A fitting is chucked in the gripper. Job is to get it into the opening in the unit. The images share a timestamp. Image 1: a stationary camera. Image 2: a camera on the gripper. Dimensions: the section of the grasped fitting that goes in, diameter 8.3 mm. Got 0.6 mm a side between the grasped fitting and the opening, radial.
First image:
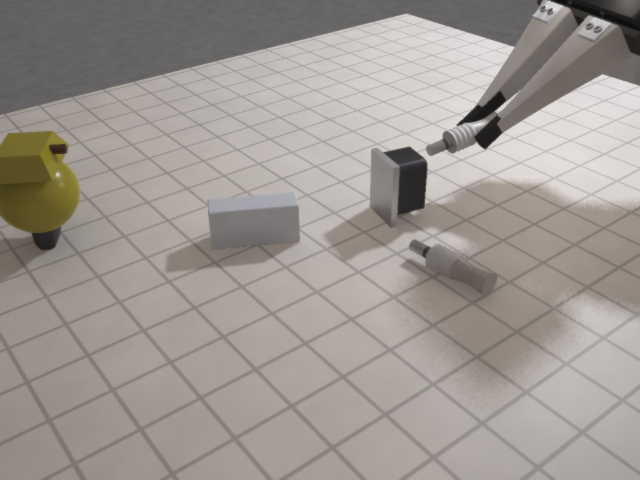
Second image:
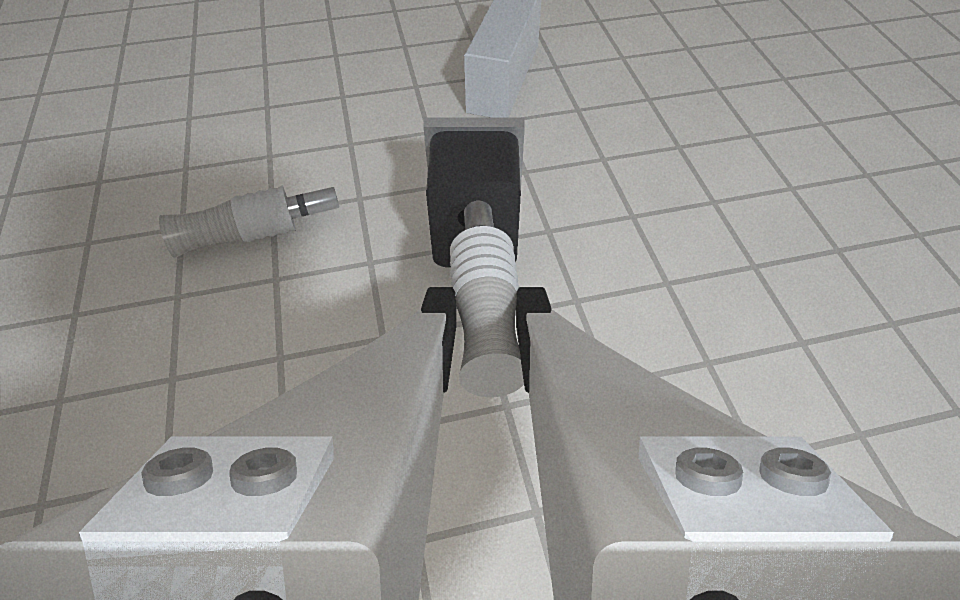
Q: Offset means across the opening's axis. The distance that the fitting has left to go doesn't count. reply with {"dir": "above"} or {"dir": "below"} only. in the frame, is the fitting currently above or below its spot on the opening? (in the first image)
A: {"dir": "above"}

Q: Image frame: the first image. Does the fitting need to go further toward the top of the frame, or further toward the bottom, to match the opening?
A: Further toward the bottom

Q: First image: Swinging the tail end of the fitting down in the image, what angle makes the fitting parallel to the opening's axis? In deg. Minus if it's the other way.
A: 9

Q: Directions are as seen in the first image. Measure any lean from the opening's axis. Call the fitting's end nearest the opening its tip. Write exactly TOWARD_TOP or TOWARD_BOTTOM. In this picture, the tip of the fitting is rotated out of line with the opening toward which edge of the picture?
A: TOWARD_BOTTOM

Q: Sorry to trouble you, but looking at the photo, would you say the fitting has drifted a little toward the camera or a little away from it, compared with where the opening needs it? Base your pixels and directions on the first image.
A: toward

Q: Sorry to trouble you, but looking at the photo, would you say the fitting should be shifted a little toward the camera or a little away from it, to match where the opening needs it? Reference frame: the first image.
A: away
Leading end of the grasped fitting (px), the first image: [429, 150]
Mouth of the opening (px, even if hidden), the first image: [416, 172]
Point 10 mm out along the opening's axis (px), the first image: [428, 169]
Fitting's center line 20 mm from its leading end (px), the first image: [451, 141]
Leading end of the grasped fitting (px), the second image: [477, 211]
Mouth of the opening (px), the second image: [471, 218]
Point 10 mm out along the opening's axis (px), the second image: [471, 240]
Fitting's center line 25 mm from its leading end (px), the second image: [483, 267]
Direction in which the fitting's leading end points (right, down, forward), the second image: [-0.07, -0.71, 0.70]
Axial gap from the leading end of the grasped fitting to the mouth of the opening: 11.0 mm
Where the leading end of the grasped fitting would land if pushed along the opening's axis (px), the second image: [478, 185]
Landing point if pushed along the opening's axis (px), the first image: [416, 153]

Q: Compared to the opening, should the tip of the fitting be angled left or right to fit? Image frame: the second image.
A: Right.

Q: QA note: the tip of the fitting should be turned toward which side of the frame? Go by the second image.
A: Right
